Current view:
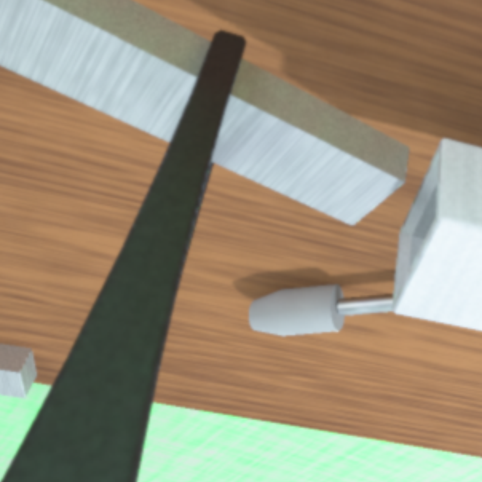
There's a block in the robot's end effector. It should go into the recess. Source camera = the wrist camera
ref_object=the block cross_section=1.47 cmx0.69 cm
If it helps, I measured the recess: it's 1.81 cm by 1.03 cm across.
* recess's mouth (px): (416, 225)
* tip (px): (381, 187)
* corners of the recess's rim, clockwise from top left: (435, 164), (432, 215), (398, 285), (403, 234)
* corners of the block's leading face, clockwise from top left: (359, 191), (410, 147), (405, 183), (353, 226)
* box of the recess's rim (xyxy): [398, 164, 435, 285]
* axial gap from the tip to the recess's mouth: 7 mm
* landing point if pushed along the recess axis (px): (422, 197)
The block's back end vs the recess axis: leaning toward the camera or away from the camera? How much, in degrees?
toward, 15.2°
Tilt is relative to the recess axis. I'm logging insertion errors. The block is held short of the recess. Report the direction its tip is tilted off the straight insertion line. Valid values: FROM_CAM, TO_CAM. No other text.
FROM_CAM
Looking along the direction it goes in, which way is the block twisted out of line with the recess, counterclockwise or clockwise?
It's twisted 5.4° clockwise out of line.
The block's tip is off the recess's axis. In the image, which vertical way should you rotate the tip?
Up
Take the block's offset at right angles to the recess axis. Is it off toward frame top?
Yes
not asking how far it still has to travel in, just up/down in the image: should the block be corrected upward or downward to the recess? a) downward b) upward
a
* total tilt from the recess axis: 18.9°
